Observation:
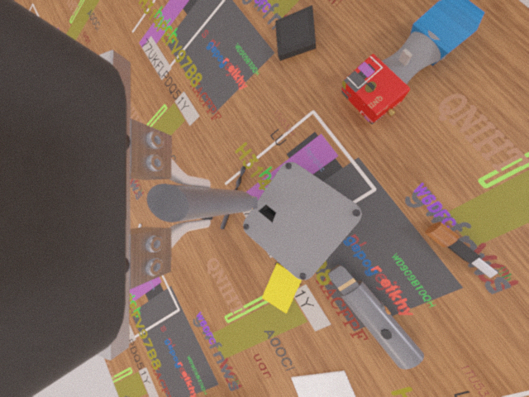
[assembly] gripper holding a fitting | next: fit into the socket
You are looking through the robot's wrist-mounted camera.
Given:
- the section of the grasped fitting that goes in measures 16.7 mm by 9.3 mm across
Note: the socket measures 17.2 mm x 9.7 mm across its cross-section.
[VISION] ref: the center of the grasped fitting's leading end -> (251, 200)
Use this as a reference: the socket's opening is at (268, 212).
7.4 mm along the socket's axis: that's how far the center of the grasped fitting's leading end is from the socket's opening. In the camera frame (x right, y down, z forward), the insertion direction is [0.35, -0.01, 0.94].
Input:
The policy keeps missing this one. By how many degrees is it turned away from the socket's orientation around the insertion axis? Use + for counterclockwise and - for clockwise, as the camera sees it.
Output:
23°

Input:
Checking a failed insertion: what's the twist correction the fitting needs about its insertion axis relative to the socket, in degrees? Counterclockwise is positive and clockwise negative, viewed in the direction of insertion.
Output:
-23°

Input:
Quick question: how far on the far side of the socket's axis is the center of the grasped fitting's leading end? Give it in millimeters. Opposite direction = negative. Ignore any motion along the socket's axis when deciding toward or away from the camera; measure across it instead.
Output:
11.4

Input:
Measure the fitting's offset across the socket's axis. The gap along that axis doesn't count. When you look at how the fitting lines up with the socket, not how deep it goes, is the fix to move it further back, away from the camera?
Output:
No

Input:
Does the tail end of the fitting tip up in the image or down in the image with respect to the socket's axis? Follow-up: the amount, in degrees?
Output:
0°

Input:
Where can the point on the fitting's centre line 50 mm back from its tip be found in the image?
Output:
(219, 201)

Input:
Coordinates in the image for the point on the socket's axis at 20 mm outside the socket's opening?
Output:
(260, 214)

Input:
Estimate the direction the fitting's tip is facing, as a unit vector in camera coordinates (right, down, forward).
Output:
[0.35, -0.01, 0.94]

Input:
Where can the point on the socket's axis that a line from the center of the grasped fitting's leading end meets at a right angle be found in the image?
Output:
(265, 213)

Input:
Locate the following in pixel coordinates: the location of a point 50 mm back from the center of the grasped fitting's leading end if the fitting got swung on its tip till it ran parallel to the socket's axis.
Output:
(219, 201)

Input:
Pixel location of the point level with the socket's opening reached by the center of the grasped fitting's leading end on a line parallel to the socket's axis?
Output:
(255, 200)

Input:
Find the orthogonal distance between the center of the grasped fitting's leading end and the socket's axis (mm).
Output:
16.5 mm

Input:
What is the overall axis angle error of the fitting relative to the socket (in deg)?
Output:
0°
